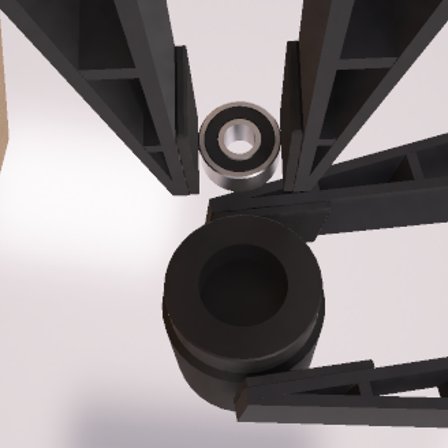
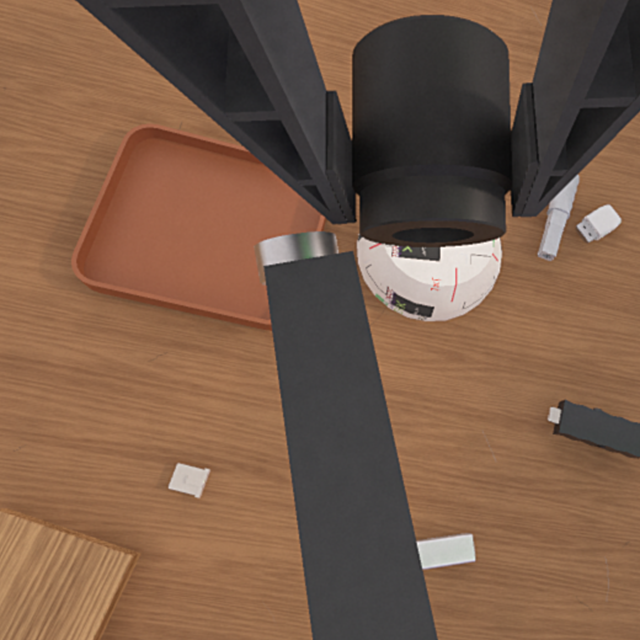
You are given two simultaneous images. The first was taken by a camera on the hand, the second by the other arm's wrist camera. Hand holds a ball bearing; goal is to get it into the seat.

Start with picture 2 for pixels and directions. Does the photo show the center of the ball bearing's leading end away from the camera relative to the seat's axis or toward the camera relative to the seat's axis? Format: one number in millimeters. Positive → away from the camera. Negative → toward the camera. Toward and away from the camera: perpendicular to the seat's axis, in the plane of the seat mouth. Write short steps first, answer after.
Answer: Picture 2: leading end at [295, 241], seat at [433, 235]
Picture 1: leading end at [240, 154], seat at [243, 284]
Let g be the gap along the axis, d the offset away from picture 2's camera, and s the offset to the right in picture 2
s ≈ -27.9 mm
In picture 2 it looks 0.8 mm out along the axis: 0.98 g + 0.18 d + 0.02 s = 0.8
In picture 1 it looks -0.2 mm across the axis (right is positive): -1.0 d + 0.05 s = -0.2
Solving: g = 1.6 mm, d = -1.2 mm
=> -1.2
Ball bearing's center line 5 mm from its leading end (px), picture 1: [239, 144]
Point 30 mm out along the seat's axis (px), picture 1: [241, 205]
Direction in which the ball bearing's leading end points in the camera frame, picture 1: [0.03, 0.21, 0.98]
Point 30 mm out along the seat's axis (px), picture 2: [435, 381]
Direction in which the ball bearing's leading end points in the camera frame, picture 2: [-0.19, -0.98, 0.05]
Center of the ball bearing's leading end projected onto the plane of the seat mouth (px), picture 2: [295, 233]
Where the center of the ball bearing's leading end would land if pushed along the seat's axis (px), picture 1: [240, 158]
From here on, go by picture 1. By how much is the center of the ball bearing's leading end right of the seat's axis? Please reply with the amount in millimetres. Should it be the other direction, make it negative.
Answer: -0.2
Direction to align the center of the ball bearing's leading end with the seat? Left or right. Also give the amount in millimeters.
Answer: Right, 0.2 mm
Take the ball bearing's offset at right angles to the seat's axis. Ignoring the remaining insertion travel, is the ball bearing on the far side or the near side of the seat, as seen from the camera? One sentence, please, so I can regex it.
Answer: It is on the far side.
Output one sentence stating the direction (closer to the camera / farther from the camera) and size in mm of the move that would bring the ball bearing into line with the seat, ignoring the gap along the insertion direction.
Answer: Move it 27.9 mm closer to the camera.
